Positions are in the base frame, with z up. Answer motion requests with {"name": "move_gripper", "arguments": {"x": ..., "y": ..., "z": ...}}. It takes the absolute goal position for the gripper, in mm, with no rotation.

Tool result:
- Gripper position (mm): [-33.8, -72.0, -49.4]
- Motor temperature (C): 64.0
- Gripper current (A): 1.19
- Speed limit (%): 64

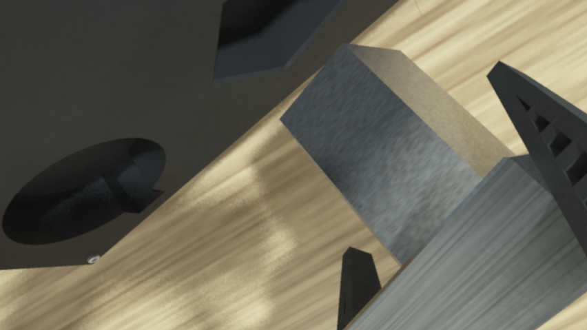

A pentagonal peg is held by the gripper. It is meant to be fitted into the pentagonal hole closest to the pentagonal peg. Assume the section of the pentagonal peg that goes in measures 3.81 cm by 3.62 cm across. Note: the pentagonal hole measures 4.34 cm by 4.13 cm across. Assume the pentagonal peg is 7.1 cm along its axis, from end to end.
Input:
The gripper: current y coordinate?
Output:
-72.0 mm

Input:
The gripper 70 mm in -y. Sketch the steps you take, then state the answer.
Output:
Now at [-33.8, -72.0, -49.4]
Move by [0.0, -70.0, 0.0]
x: -33.8 + 0.0 = -33.8
y: -72.0 - 70.0 = -142.0
z: -49.4 + 0.0 = -49.4
Answer: {"name": "move_gripper", "arguments": {"x": -33.8, "y": -142.0, "z": -49.4}}
